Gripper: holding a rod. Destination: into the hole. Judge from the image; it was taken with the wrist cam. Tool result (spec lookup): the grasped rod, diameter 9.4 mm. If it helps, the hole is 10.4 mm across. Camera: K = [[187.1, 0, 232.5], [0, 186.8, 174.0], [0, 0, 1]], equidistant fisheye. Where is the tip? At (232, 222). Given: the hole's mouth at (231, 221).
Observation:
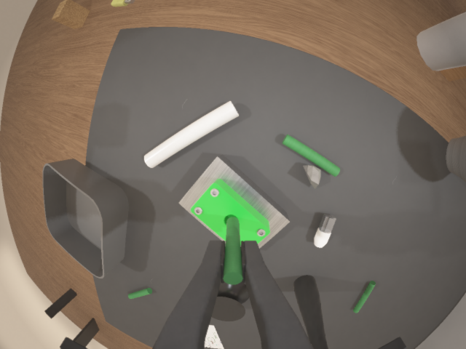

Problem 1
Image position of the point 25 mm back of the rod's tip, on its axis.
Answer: (232, 241)
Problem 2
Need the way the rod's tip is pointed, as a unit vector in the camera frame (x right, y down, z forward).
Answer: [0.00, -0.25, 0.97]
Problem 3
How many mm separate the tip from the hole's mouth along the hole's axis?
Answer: 0.9 mm
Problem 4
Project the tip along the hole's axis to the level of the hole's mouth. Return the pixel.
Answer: (233, 221)
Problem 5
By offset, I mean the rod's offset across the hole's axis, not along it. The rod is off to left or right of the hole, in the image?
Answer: Right
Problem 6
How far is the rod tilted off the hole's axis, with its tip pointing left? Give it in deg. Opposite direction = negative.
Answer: 9
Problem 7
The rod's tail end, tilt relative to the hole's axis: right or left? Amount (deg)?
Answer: 9 degrees right
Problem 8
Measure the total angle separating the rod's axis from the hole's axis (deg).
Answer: 9
